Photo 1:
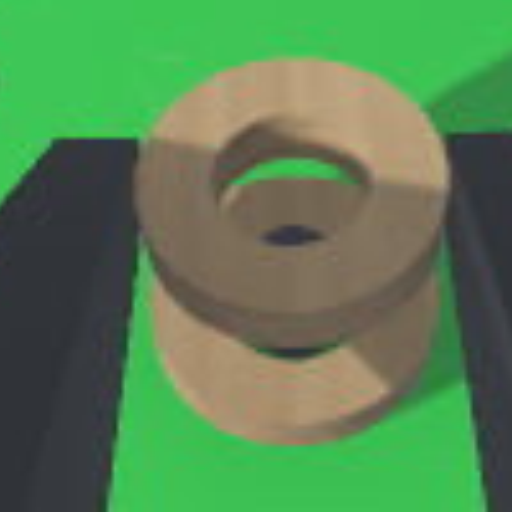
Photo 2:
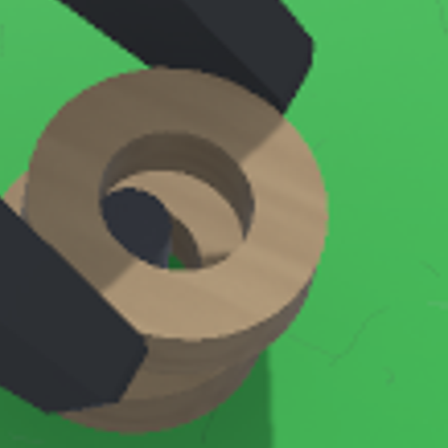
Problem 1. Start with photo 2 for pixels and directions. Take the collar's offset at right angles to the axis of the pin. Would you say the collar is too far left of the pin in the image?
No
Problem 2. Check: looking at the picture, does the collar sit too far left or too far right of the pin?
Too far right
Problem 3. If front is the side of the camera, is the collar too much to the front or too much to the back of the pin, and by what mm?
Too much to the front, 2 mm.
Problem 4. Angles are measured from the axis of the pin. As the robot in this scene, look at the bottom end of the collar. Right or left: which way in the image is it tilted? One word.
left
